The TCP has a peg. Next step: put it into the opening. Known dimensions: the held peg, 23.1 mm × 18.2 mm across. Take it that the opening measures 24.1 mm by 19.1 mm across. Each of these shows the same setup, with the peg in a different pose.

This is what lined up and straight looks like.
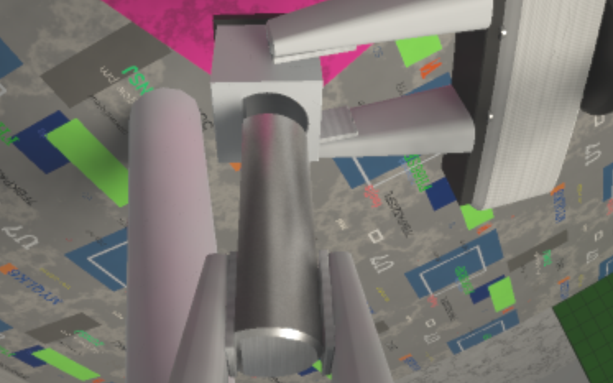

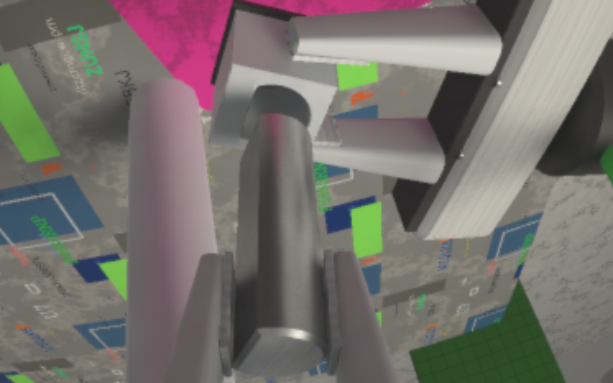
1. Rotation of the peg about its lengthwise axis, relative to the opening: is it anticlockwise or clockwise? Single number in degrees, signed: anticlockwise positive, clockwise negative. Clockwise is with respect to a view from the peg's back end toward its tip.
-2
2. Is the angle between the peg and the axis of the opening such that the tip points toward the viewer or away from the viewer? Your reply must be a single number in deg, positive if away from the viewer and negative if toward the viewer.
0

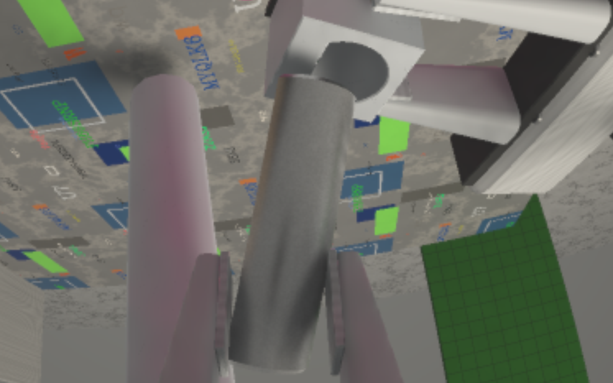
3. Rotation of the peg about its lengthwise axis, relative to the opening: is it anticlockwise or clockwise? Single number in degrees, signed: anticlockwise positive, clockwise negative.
22
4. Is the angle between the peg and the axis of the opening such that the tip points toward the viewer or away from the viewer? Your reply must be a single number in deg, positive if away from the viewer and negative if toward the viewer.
-23

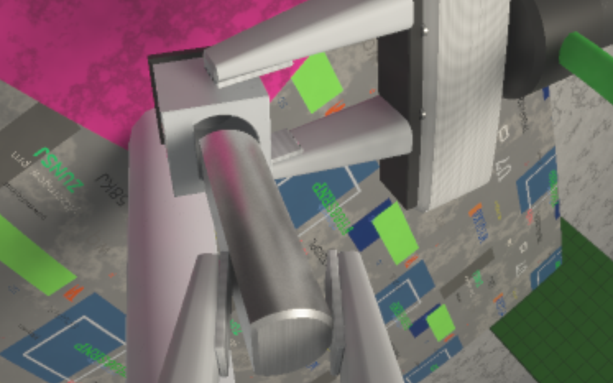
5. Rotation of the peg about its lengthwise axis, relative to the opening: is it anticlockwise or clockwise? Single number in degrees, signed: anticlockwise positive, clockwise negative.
0
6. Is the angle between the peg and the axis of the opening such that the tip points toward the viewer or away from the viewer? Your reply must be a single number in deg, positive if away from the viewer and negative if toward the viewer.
0

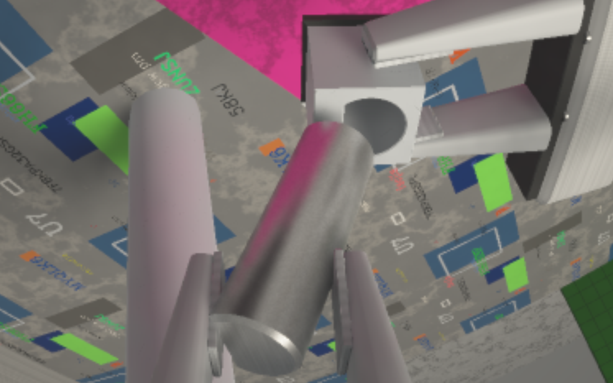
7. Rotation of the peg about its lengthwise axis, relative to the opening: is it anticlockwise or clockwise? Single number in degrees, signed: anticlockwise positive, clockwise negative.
16
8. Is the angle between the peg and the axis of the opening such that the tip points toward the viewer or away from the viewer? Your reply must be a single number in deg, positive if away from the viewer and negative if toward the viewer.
9

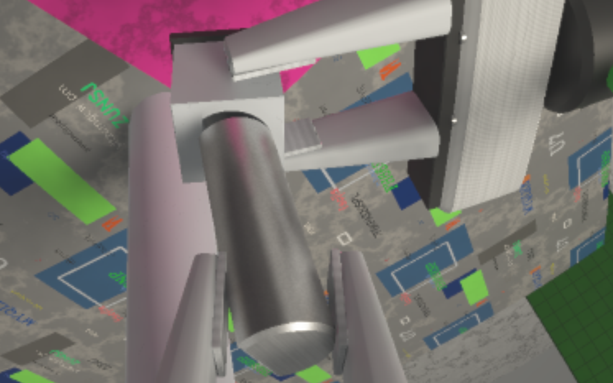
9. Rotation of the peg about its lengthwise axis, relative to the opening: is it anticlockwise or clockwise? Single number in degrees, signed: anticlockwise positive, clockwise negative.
24
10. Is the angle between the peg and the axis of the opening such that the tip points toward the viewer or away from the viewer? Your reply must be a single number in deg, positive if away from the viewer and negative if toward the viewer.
1

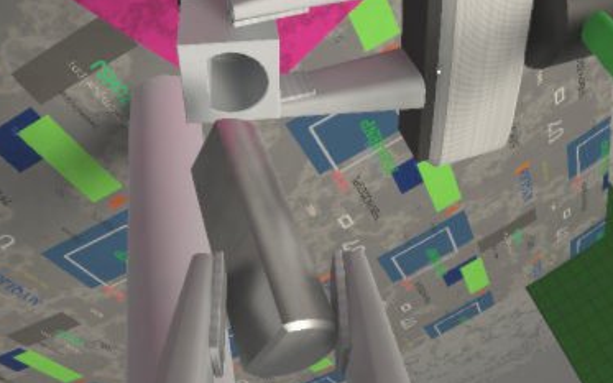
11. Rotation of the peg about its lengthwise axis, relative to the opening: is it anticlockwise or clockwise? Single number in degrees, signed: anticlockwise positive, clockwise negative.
-27
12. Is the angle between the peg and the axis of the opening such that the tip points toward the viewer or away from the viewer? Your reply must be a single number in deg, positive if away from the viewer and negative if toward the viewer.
1

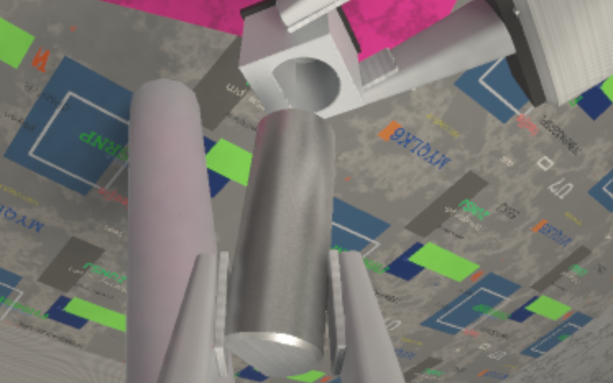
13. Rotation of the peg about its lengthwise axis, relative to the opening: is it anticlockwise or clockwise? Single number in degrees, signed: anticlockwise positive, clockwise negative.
4
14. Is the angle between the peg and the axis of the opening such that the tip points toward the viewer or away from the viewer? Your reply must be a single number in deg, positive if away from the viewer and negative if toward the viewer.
-2
